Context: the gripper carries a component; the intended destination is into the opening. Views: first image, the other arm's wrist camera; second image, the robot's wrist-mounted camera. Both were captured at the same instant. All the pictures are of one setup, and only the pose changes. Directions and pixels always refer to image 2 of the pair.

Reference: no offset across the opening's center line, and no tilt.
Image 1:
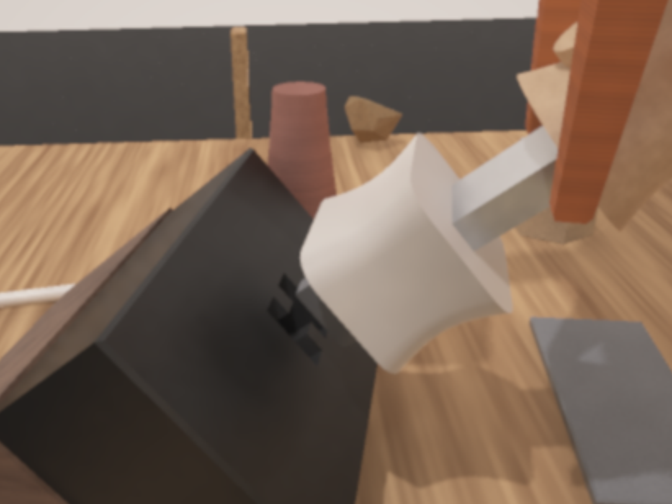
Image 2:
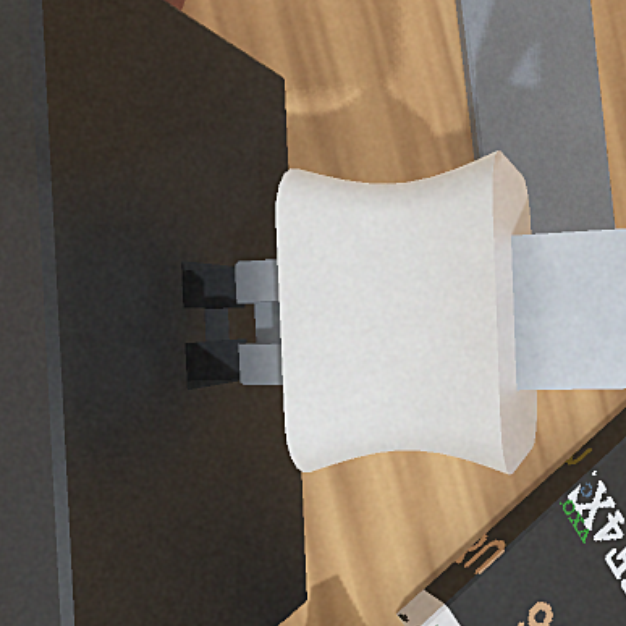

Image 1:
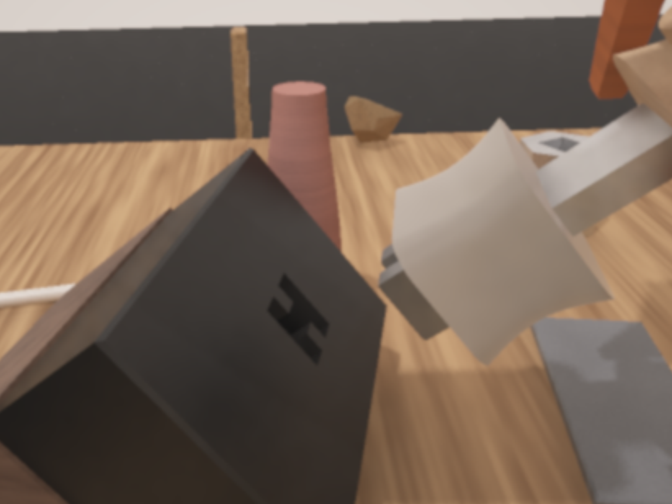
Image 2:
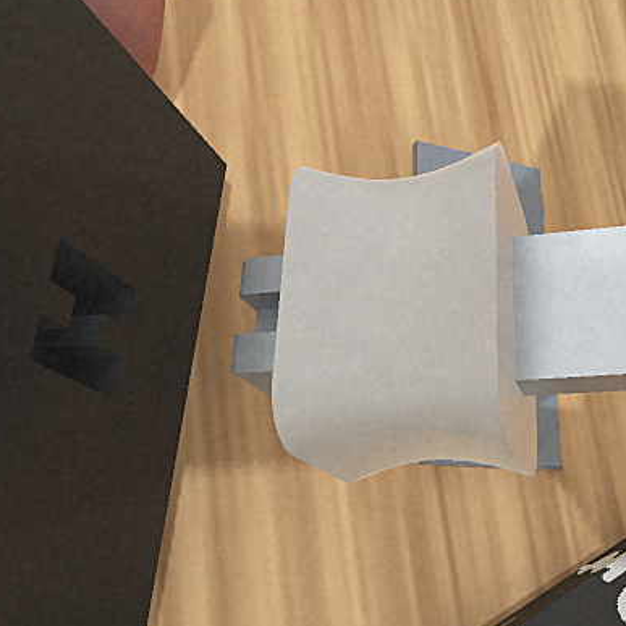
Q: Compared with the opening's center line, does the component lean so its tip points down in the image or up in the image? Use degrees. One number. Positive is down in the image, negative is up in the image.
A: 2
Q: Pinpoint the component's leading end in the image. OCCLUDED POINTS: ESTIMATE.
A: (262, 335)
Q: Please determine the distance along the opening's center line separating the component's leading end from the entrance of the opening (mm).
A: 19.8 mm

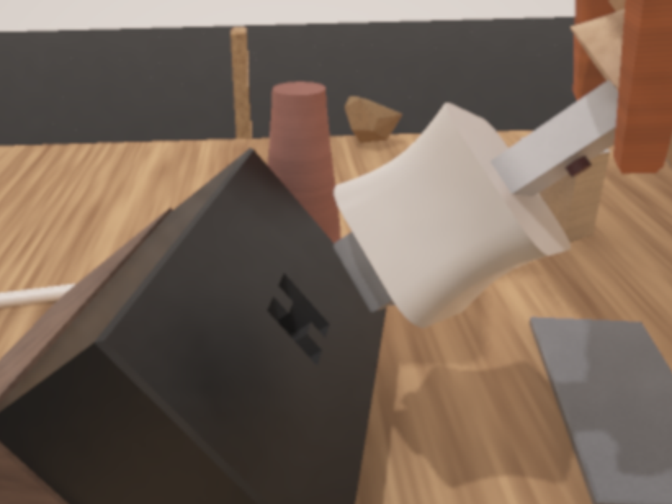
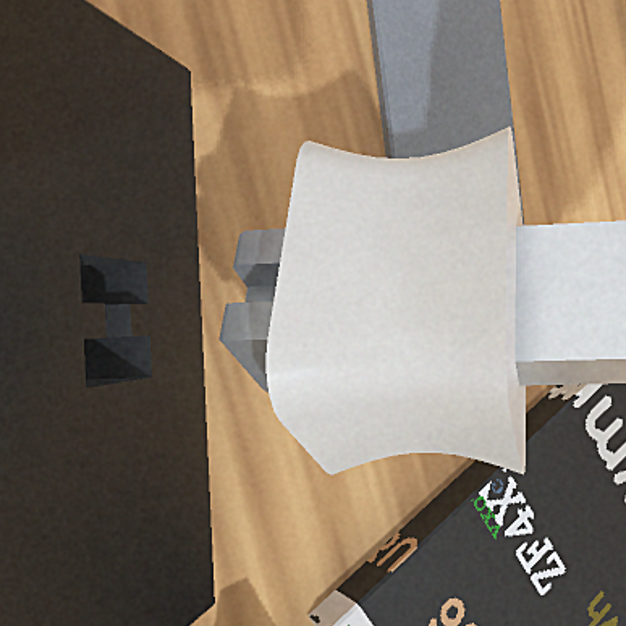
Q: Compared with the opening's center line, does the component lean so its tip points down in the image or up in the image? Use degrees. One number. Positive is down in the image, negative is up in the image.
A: 0
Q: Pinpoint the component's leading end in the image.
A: (251, 314)
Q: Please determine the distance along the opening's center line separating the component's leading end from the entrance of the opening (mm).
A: 16.9 mm

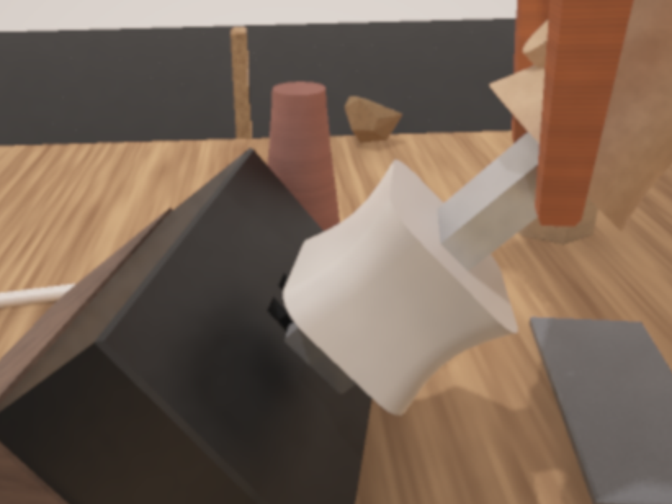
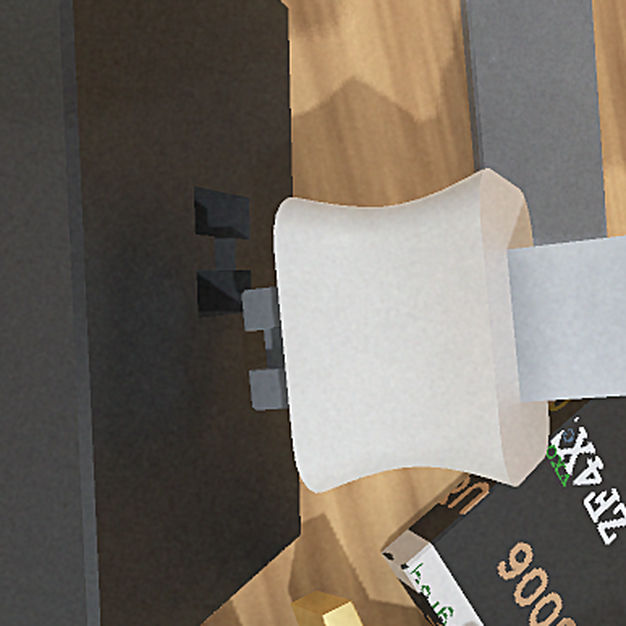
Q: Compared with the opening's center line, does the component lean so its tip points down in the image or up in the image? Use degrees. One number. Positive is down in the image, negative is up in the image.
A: 5
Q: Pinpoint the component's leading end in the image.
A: (274, 347)
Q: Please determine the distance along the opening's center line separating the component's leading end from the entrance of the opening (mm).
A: 5.2 mm
